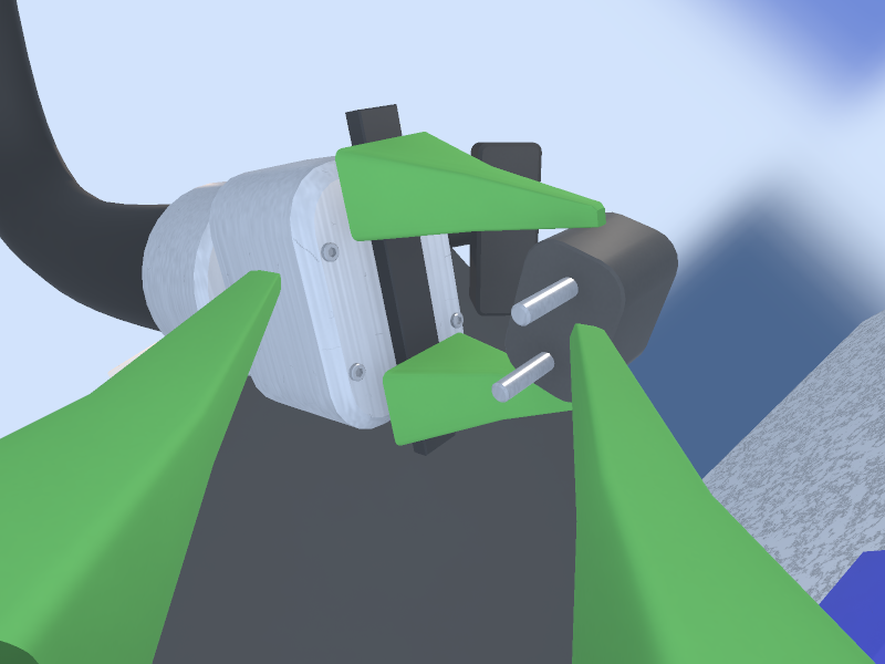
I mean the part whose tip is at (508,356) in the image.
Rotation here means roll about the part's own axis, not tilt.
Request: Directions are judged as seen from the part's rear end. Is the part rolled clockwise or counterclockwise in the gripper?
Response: counterclockwise
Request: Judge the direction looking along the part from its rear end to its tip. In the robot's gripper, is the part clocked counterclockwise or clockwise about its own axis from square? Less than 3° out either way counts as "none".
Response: counterclockwise
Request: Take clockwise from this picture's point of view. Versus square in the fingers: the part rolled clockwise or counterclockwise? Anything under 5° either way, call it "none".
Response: clockwise
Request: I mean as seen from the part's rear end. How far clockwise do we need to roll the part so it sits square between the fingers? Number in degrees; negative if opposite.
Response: +24
